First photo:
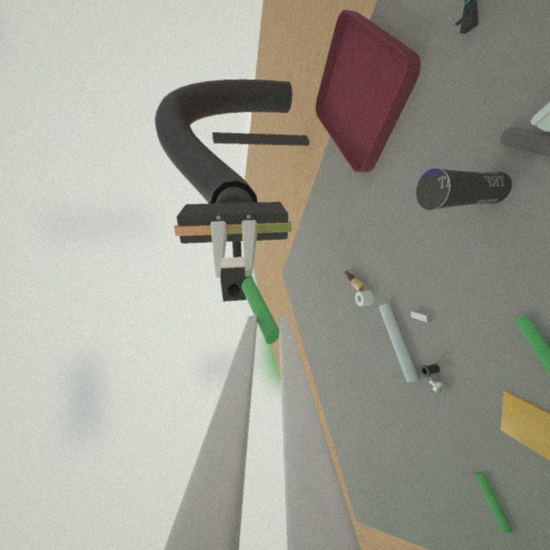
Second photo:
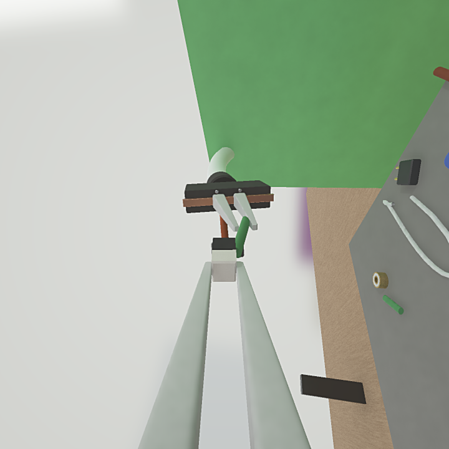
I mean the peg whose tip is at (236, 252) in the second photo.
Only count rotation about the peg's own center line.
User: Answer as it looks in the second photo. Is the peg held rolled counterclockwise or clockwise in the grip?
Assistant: Counterclockwise
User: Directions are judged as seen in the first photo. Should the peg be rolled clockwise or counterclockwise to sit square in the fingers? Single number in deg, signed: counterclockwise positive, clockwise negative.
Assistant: 21
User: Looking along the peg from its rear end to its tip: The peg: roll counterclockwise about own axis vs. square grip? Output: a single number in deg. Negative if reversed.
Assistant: -21
